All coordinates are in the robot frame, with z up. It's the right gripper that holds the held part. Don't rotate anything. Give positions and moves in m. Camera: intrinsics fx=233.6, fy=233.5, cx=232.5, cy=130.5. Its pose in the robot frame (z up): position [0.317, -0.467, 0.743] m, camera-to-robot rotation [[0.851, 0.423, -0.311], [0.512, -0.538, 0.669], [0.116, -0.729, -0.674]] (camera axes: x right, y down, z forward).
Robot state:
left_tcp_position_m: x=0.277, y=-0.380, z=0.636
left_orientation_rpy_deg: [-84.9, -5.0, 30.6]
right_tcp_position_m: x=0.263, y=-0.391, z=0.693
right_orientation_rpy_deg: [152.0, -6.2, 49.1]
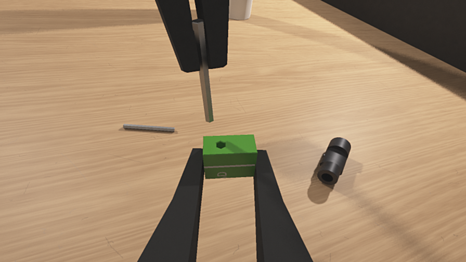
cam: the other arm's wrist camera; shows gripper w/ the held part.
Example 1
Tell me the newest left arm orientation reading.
[-84.9, -5.0, 30.6]
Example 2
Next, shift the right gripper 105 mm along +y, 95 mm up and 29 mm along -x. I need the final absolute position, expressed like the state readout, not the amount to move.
x=0.234, y=-0.286, z=0.788
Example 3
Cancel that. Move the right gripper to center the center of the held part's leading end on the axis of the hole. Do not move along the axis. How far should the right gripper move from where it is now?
x=0.009, y=-0.003, z=0.000
